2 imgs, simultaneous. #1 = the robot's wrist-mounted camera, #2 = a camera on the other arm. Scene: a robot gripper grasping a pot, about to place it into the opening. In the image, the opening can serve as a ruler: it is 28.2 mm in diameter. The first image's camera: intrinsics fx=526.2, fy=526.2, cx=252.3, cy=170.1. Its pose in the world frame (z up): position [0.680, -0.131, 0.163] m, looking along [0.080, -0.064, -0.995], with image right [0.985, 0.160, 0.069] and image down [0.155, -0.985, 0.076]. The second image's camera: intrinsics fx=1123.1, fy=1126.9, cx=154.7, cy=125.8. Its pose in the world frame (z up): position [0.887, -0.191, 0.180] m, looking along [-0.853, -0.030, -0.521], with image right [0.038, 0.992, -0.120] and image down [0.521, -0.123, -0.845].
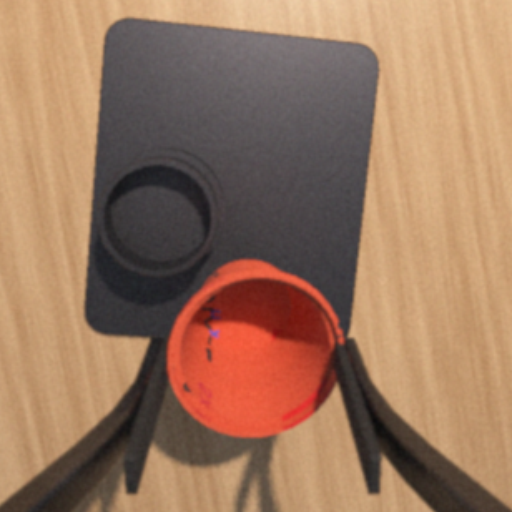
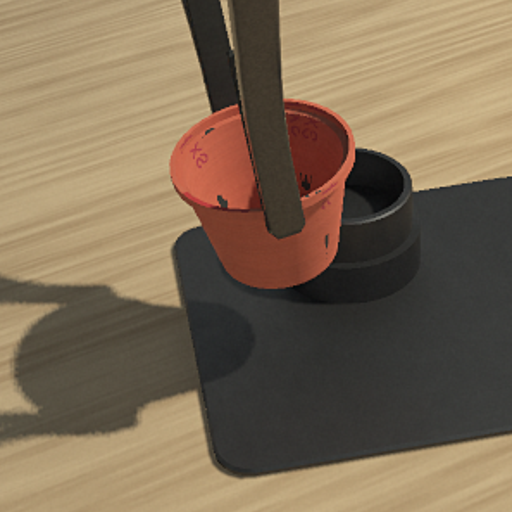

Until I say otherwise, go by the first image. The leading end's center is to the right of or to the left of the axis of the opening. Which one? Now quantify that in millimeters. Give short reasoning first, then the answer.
Leading end at (246, 306), opening at (158, 218)
Gap along the axis ≈ 4.1 mm
Pushed straight in, it lands at (245, 301)
Its miss has a component of 87.1 px right
Scale that way ≈ 3.77 px/mm
Offset = 87.1 / 3.77 = 23.1 mm
Final answer: 23.1 mm right

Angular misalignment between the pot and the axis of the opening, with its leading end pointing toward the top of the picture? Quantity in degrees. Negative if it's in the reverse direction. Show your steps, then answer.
Leading end at (246, 306)
20 mm back along its center line: (254, 343)
If it were straight, that would be at (251, 335)
The difference has a component of 8.1 px toward the bottom of the picture
At about 4.33 px/mm, that's 8.1 / 4.33 = 1.9 mm
Its back end leans asin(1.9 / 20) = 5° that way, so its leading end points toward the top of the picture
Final answer: 5

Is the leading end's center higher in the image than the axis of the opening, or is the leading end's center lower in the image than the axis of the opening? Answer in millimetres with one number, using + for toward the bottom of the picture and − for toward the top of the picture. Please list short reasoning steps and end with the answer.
Leading end at (246, 306), opening at (158, 218)
Gap along the axis ≈ 4.1 mm
Pushed straight in, it lands at (245, 301)
Its miss has a component of 84.4 px toward the bottom of the picture
Scale that way ≈ 3.69 px/mm
Offset = 84.4 / 3.69 = 22.9 mm
Final answer: 22.9

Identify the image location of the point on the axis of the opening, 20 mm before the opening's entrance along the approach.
(148, 232)

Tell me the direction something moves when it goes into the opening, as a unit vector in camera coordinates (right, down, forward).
[-0.07, -0.08, 0.99]

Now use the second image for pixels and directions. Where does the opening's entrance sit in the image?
(344, 183)

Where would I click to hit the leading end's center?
(278, 247)

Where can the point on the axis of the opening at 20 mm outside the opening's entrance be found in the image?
(341, 111)

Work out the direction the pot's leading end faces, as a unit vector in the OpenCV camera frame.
[0.20, 0.81, 0.56]

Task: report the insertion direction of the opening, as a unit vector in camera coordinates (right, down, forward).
[0.12, 0.84, 0.52]

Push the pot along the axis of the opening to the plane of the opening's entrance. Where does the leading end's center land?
(280, 262)
